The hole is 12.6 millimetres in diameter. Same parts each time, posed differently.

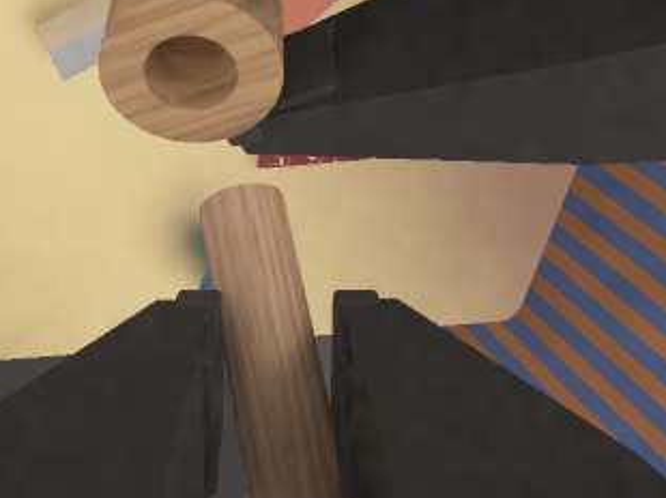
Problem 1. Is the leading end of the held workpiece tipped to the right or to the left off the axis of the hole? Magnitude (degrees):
12.5 deg left
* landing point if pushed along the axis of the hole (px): (244, 140)
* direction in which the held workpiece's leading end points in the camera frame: [-0.20, -0.84, 0.51]

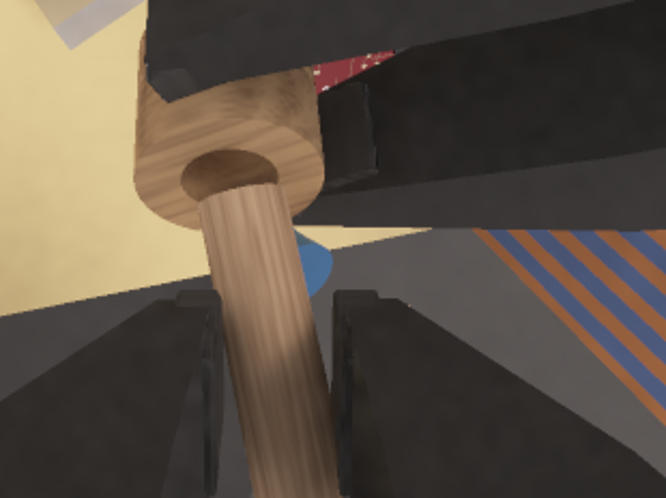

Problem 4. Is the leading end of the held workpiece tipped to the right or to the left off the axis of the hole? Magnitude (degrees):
9.4 deg left
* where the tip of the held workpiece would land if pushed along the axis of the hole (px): (240, 176)
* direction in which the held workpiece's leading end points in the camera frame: [-0.21, -0.94, 0.28]
